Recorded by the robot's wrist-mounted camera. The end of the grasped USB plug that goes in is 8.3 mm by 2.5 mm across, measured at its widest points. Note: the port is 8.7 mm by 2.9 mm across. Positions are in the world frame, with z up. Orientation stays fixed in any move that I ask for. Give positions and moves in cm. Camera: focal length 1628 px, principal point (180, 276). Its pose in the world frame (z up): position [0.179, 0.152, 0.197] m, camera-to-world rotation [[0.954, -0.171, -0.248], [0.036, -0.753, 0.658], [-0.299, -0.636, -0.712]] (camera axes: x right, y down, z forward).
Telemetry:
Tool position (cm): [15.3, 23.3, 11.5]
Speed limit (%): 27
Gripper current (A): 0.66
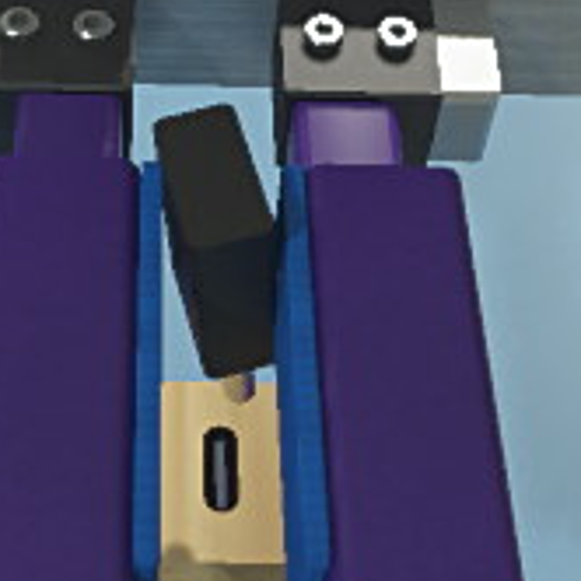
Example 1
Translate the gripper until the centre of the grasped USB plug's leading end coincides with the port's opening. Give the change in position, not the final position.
[-0.3, -0.4, -0.9]
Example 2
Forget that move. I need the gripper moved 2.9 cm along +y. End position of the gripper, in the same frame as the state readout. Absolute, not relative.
[15.3, 26.2, 11.5]
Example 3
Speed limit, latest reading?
27%
